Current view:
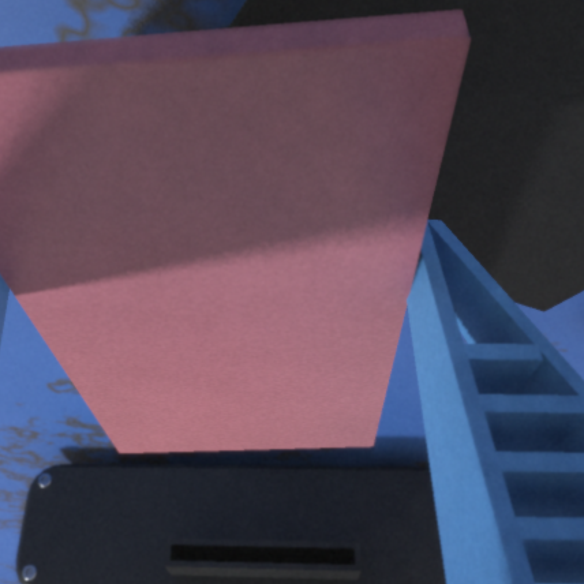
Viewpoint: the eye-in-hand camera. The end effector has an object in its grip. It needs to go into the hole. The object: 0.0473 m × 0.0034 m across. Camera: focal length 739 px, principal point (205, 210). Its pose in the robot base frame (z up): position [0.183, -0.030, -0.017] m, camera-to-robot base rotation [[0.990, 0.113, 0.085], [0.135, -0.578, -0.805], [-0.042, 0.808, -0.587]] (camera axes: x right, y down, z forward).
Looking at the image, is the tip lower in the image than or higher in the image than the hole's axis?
Higher
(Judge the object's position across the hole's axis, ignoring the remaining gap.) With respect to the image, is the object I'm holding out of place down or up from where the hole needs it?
up
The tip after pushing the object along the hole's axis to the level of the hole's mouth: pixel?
(261, 531)
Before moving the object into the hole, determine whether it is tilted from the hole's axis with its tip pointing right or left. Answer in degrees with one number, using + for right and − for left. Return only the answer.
+0.1
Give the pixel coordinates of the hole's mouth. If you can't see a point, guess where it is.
(261, 554)
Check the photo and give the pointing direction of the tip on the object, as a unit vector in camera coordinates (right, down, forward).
[0.11, 0.57, 0.81]
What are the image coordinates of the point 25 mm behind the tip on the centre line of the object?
(233, 391)
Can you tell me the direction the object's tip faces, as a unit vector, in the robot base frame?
[0.24, -0.97, -0.02]
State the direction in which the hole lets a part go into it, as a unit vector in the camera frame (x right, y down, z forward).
[0.11, 0.59, 0.80]
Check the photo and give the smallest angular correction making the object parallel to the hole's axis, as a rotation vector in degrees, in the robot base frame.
[-1, 0, 0]
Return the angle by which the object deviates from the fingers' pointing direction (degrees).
86.2
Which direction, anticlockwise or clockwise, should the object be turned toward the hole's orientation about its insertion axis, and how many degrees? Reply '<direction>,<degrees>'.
clockwise,1.9
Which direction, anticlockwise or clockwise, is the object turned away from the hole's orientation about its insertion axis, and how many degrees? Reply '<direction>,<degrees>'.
anticlockwise,1.9
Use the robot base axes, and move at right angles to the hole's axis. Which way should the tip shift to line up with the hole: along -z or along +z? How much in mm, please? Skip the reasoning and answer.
5.7 mm +z
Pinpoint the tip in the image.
(244, 441)
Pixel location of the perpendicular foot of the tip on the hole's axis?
(243, 471)
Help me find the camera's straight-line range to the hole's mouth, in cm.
21.3 cm
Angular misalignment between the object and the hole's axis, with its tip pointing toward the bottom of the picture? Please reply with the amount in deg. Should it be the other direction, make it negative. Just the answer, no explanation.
-1.0
